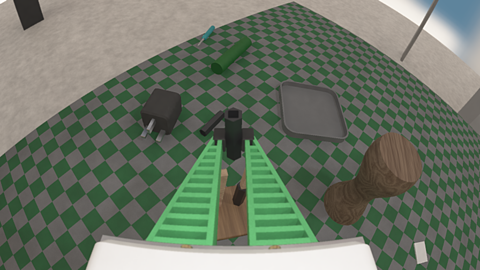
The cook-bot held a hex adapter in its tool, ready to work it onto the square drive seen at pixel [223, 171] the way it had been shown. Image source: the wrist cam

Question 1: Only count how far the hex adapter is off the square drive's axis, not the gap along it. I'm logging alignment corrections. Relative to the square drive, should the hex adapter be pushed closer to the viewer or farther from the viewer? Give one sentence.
It should be pushed closer to the viewer.
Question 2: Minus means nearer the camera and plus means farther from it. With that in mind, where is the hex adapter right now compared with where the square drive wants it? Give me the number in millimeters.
+7.4 mm
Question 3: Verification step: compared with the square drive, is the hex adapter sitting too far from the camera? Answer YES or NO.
YES
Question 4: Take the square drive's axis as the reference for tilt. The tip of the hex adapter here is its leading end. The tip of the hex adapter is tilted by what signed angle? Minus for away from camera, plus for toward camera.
+2°
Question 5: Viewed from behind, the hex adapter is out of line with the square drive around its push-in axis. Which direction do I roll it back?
Counterclockwise
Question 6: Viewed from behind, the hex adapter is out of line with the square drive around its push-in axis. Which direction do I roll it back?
Counterclockwise
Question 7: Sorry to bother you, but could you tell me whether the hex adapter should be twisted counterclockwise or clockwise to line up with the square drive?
Counterclockwise
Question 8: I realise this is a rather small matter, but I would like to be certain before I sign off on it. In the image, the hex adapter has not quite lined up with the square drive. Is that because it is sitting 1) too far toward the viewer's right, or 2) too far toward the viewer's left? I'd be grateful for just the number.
1
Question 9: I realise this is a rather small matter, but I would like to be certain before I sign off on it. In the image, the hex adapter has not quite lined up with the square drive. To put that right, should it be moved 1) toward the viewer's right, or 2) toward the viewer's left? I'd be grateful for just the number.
2
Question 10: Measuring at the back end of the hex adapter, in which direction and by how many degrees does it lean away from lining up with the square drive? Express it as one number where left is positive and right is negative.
+8°
